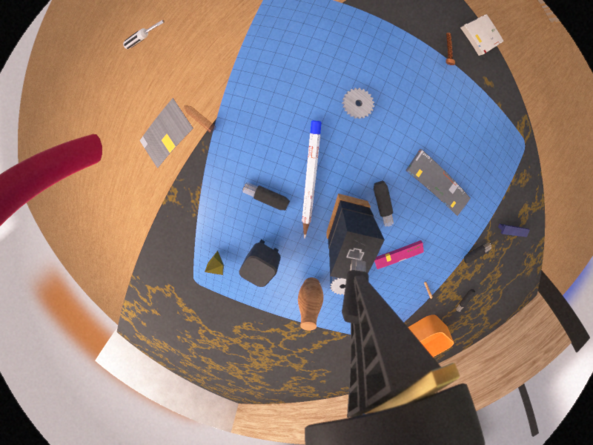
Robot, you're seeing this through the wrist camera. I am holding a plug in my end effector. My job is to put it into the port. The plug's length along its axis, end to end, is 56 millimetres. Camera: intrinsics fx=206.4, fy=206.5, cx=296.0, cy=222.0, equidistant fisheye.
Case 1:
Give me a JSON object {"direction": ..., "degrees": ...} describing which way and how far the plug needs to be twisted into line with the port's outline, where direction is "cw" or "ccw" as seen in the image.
{"direction": "cw", "degrees": 11}
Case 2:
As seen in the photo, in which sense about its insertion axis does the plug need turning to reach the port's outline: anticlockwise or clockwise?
clockwise
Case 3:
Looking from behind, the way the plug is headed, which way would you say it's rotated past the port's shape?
Counterclockwise.
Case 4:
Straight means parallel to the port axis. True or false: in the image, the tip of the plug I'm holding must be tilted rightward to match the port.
False
